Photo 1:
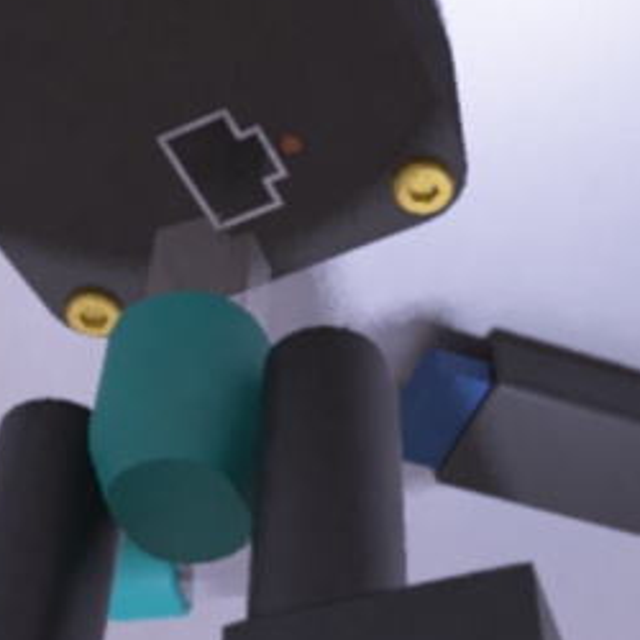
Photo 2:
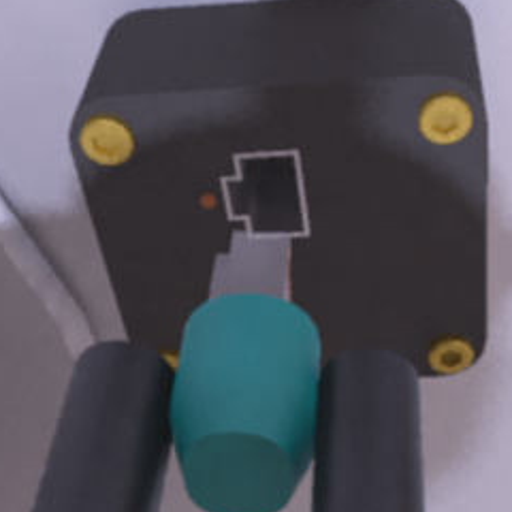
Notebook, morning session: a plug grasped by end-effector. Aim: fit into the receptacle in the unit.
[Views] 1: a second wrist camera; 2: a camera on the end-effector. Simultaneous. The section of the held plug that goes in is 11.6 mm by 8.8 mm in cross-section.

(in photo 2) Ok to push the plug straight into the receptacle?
Not yet. Twist the plug 6.3 degrees anticlockwise, as seen from its back end. Then slide it straight in.
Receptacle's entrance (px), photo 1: (221, 171)
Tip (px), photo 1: (211, 264)
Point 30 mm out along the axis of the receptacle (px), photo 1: (198, 352)
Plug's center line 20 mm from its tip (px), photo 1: (194, 401)
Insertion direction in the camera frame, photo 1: [0.01, -0.69, 0.73]
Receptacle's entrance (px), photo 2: (272, 196)
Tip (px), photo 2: (263, 270)
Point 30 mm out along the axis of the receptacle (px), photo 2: (254, 347)
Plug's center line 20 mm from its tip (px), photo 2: (249, 384)
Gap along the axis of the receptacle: 16.3 mm
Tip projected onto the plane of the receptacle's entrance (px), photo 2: (272, 194)
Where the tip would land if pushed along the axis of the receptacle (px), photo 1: (222, 173)
